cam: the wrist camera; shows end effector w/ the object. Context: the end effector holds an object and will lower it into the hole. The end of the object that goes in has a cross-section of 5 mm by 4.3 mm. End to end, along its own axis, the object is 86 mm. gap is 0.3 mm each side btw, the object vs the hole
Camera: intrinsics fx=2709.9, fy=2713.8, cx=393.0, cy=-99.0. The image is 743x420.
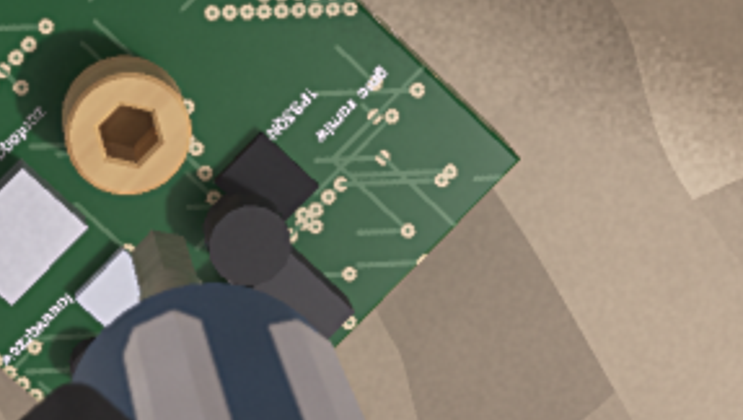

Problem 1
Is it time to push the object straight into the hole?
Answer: Yes. It's lined up and straight, so push it straight in.
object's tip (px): [160, 258]
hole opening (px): [128, 134]
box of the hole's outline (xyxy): [99, 106, 158, 163]
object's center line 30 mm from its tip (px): [199, 396]
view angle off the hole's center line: 15.4 degrees
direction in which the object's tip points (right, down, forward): [-0.17, -0.18, 0.97]
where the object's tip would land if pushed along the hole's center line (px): [126, 133]
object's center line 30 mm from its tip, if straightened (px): [198, 394]
